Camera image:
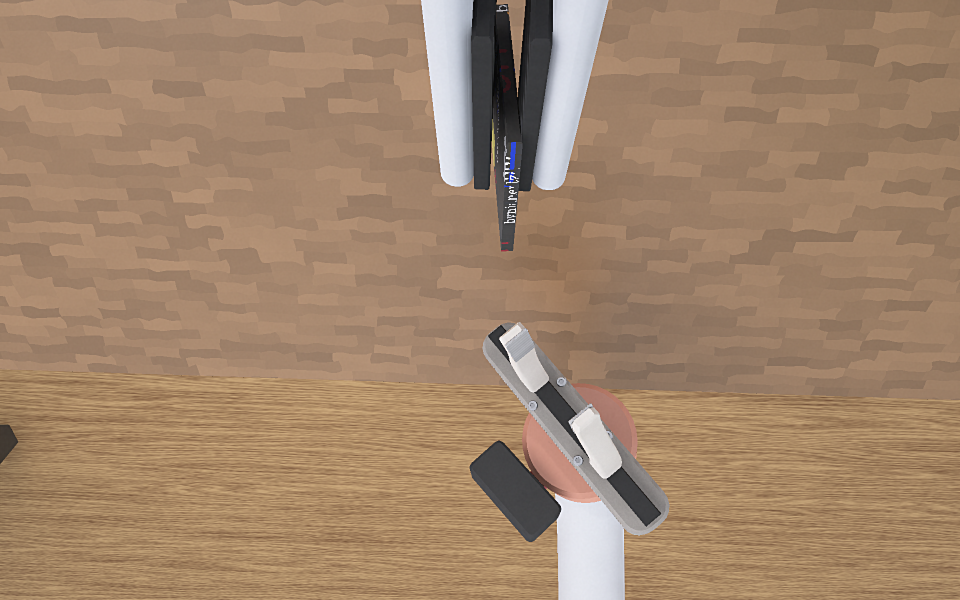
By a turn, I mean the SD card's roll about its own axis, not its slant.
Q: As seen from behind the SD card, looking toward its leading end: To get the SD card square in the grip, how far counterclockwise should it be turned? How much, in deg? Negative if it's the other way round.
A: -6
